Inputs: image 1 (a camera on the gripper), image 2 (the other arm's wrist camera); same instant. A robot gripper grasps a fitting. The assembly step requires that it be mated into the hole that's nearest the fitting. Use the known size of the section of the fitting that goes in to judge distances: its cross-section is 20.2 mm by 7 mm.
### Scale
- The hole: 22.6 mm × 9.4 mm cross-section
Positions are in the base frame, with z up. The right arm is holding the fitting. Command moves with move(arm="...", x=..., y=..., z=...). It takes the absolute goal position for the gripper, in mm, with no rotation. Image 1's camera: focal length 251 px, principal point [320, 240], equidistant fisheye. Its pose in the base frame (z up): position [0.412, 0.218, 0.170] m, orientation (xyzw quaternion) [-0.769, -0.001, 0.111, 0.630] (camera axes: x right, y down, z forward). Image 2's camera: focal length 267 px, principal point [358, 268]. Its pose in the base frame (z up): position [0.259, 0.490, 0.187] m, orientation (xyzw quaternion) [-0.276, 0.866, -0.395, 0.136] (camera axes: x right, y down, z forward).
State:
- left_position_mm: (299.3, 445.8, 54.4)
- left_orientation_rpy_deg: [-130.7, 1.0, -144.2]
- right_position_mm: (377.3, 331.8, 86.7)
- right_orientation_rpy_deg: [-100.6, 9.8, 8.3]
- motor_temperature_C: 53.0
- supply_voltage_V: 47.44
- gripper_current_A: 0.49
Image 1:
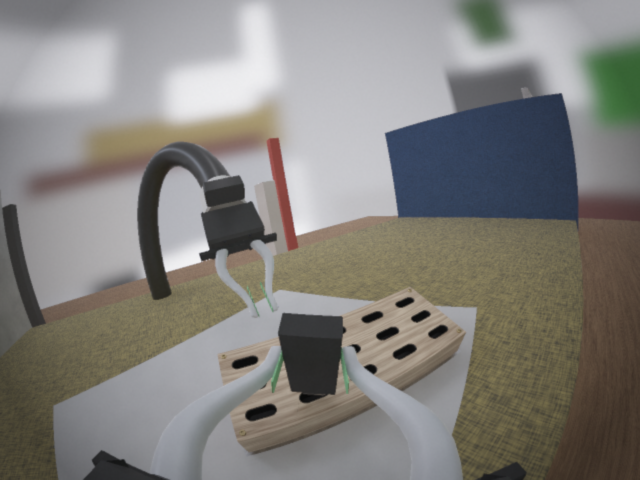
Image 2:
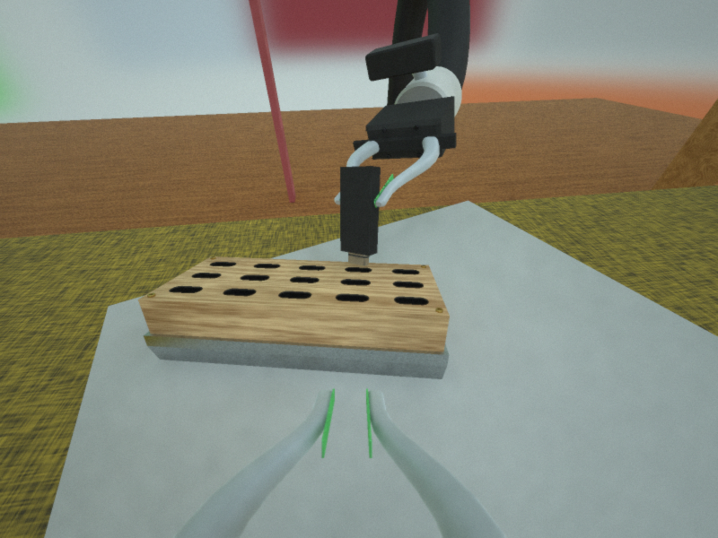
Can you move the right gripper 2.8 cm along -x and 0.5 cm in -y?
move(arm="right", x=349.3, y=326.8, z=86.7)
